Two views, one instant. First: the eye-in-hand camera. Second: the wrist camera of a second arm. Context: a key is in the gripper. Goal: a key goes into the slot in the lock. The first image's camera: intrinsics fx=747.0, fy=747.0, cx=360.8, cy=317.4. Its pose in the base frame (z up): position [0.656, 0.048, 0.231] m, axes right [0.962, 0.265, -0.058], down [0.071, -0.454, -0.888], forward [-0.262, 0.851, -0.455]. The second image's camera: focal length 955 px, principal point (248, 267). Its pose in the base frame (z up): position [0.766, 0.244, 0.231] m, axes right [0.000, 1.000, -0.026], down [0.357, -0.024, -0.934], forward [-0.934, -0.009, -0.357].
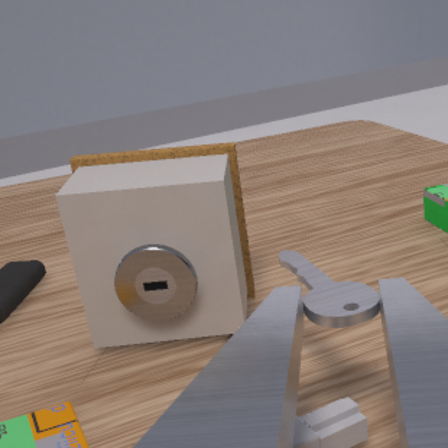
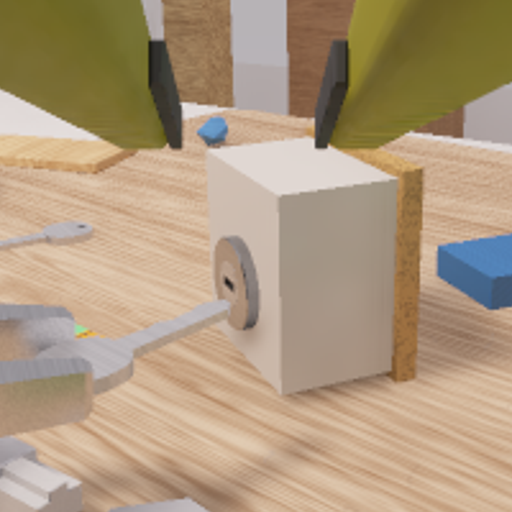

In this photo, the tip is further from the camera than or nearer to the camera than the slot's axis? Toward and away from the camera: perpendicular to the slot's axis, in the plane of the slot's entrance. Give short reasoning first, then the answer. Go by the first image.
The first image: tip at (283, 254), slot at (155, 285)
The second image: tip at (227, 305), slot at (229, 284)
Let g be the gap along the axis, d the offset away from the first image's camera, and s the offset to the right in the first image
s ≈ 36.4 mm
In the first image it looks -19.7 mm out along the axis: 0.43 g + 0.89 d - 0.16 s = -19.7
In the second image it looks 1.2 mm out along the axis: 0.95 g + 0.2 d - 0.25 s = 1.2
Solving: g = 15.7 mm, d = -23.2 mm
=> Nearer
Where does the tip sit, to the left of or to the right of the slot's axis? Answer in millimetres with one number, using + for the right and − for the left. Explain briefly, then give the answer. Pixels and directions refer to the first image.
Tip at (283, 254), slot at (155, 285)
Gap along the axis ≈ 15.8 mm
Pushed straight in, it lands at (282, 235)
Its miss has a component of 118.4 px to the right
Scale that way ≈ 3.25 px/mm
Offset = 118.4 / 3.25 = 36.4 mm
=> 36.4
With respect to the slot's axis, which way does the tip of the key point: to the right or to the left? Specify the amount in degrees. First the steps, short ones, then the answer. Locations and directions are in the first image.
Tip at (283, 254)
30 mm back along its center line: (328, 292)
If it were straight, that would be at (286, 297)
The difference has a component of 41.3 px to the right
At about 3.84 px/mm, that's 41.3 / 3.84 = 10.8 mm
Its rear end leans asin(10.8 / 30) = 21° that way, so its tip points to the left
=> Left, 21°
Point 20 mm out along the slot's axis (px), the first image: (146, 313)
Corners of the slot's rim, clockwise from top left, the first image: (142, 282), (166, 280), (168, 288), (144, 291)
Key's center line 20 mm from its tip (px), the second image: (155, 335)
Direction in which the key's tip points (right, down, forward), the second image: [0.72, -0.29, 0.63]
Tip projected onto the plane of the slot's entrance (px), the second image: (293, 293)
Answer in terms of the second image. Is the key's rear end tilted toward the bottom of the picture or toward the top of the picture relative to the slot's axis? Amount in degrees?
Down, 10°
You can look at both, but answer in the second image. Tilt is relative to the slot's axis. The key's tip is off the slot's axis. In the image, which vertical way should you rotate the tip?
Down
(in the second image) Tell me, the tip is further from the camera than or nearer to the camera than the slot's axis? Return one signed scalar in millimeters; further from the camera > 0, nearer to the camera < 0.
-42.9
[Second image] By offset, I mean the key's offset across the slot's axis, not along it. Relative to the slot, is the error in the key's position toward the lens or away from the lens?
Toward the lens
